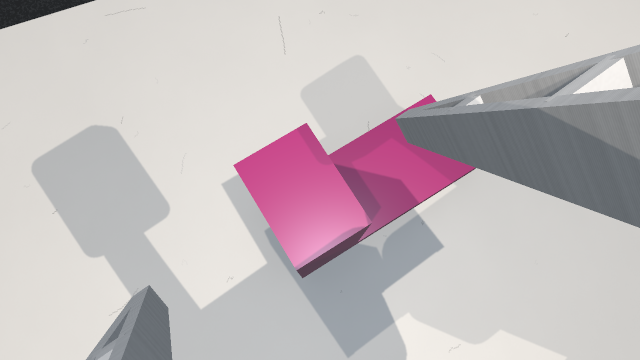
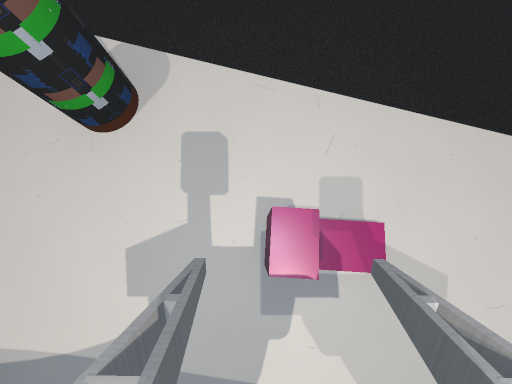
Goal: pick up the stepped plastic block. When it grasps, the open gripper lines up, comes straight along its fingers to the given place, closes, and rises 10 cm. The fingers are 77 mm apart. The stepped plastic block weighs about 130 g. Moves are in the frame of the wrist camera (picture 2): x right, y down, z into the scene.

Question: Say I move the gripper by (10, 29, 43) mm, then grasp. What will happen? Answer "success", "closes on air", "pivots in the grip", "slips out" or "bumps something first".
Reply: closes on air

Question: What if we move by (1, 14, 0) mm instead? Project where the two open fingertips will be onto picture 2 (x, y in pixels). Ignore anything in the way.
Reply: (208, 295) and (374, 296)

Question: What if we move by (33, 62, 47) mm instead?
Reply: (271, 336) and (386, 336)
